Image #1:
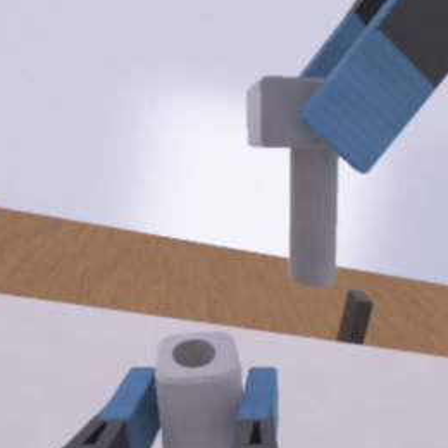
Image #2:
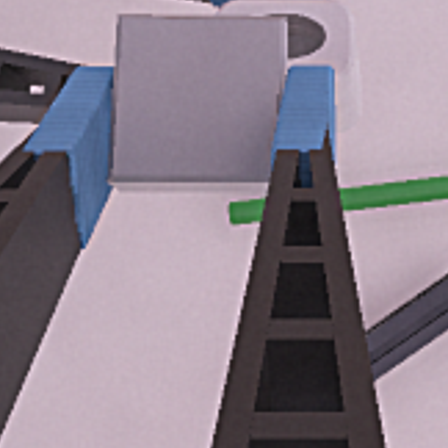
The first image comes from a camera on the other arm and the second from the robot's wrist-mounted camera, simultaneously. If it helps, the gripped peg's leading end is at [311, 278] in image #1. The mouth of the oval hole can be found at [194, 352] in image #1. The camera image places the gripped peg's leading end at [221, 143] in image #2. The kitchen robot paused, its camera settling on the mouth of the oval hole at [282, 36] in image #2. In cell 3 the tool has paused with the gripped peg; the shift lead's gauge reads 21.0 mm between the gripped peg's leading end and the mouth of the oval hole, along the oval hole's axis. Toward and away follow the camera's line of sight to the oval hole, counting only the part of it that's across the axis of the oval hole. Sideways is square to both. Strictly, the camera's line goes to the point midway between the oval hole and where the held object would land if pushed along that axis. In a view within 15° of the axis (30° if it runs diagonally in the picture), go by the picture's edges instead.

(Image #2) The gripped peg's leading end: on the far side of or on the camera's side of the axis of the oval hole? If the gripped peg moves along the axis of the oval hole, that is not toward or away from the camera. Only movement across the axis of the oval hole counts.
camera's side
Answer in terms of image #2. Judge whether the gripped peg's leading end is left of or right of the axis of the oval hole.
left
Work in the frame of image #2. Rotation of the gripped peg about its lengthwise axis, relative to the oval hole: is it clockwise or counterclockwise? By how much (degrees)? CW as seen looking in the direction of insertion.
0.0°
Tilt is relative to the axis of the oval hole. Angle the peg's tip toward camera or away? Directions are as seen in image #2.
toward
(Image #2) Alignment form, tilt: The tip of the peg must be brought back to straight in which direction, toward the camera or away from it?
The tip must be brought back 3.9° toward the camera.
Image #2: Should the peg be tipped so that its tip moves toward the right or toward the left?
Its tip should move toward the right.
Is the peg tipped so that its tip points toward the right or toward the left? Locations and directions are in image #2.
Its tip points toward the left.
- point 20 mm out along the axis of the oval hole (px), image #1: [188, 279]
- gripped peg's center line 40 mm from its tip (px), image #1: [314, 105]
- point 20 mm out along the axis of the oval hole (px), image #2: [273, 7]
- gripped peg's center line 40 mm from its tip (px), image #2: [201, 102]
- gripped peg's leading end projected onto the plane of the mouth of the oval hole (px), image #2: [235, 163]
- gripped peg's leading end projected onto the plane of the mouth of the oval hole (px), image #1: [312, 357]
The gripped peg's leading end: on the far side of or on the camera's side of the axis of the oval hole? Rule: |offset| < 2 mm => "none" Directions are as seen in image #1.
camera's side
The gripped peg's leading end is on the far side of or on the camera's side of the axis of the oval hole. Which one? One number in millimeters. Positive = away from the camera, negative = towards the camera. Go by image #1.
-6.9
